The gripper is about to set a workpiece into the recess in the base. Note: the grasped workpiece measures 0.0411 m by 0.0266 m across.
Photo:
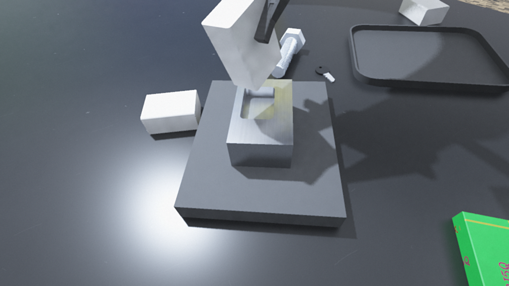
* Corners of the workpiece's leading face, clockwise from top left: (258, 51), (283, 56), (257, 91), (232, 84)
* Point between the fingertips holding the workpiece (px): (241, 38)
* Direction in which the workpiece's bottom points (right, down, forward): [0.31, 0.49, 0.81]
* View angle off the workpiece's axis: 50°

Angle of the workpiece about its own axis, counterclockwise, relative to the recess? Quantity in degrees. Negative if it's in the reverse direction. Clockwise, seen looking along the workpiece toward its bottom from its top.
-31

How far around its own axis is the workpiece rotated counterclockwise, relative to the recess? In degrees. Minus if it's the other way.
-31

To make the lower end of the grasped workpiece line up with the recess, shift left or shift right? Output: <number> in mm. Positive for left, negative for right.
+1

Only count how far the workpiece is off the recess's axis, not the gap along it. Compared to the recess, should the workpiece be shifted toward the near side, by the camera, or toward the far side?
Toward the near side, 9 mm.

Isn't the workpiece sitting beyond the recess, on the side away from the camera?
Yes
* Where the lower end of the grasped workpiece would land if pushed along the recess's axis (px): (258, 95)
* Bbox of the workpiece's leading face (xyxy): [232, 51, 283, 91]

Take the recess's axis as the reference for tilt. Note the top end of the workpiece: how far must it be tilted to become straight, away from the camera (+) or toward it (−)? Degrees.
7°

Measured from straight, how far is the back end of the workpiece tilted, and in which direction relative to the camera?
7°, toward the camera
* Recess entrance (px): (258, 101)
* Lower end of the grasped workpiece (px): (257, 70)
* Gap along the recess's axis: 27 mm

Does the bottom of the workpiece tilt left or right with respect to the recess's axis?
Right

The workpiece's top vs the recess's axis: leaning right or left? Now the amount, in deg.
15° left
